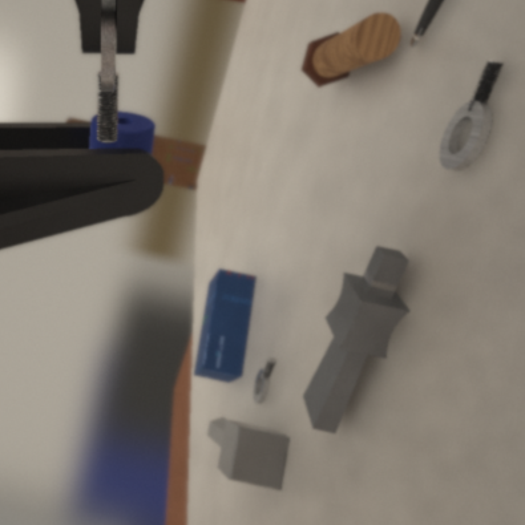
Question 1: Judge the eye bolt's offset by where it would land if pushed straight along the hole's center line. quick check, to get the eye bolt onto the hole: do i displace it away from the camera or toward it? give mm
away from the camera, 16.3 mm
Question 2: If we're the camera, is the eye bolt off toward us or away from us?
toward us
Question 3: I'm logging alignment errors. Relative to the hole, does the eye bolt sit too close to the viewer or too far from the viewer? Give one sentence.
It sits too close to the viewer.
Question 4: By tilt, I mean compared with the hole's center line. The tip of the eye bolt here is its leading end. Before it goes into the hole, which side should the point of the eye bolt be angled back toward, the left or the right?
It should be angled back toward the left.
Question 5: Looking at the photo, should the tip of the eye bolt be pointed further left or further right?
It should be pointed further left.
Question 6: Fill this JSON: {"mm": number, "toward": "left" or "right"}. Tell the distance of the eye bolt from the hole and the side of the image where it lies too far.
{"mm": 3.7, "toward": "left"}
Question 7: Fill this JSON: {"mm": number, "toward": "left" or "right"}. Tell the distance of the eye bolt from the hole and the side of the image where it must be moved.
{"mm": 3.7, "toward": "right"}
